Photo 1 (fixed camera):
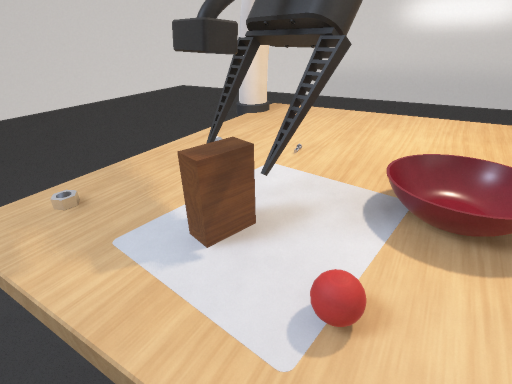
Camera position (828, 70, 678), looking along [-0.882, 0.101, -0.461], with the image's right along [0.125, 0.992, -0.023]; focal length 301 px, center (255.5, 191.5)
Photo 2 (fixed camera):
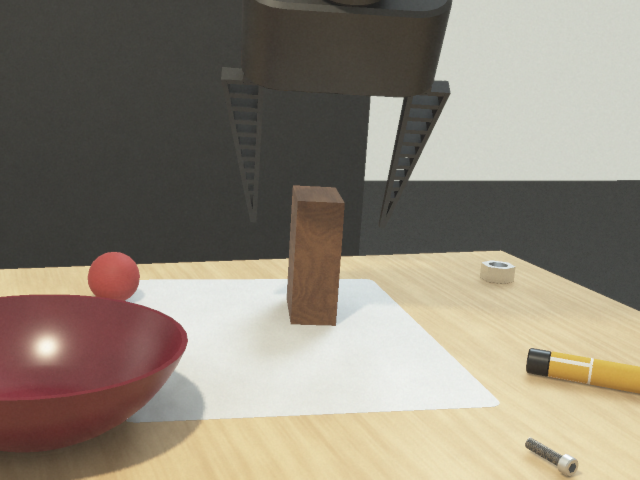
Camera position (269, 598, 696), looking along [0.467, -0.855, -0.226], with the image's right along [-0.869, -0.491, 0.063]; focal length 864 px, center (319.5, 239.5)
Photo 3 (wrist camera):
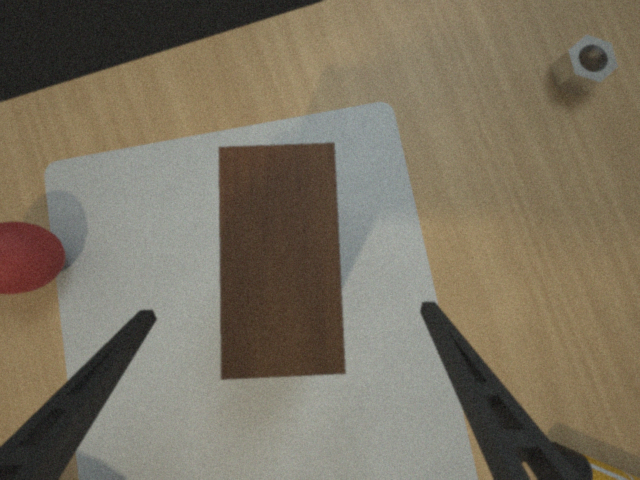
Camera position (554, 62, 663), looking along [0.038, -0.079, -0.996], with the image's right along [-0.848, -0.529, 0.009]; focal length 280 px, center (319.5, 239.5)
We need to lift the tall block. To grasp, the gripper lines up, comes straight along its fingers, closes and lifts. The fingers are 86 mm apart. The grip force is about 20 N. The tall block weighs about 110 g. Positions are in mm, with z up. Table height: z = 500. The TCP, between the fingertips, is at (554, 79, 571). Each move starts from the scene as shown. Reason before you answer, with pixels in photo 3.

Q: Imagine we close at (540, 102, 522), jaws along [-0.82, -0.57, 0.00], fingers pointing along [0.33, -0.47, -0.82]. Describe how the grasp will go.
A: Open fingertips: (209, 354) and (384, 345)
Their height above the table: 22 mm
Way in: clear.
Between the pads: nothing. They close 13 mm to the side of it.
Answer: The fingers miss it, and close on air.

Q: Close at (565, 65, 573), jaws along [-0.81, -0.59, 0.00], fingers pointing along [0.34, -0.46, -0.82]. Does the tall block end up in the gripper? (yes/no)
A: Open fingertips: (149, 264) and (416, 245)
Their height above the table: 73 mm
Way in: clear.
The fingers overlap it by 21 mm from their tips.
Width at the pads: 32 mm
Once gripped, the pads press on it head-on.
Weight: about 110 g
Center of mass: (293, 259)
The pads can hold that.
Answer: yes
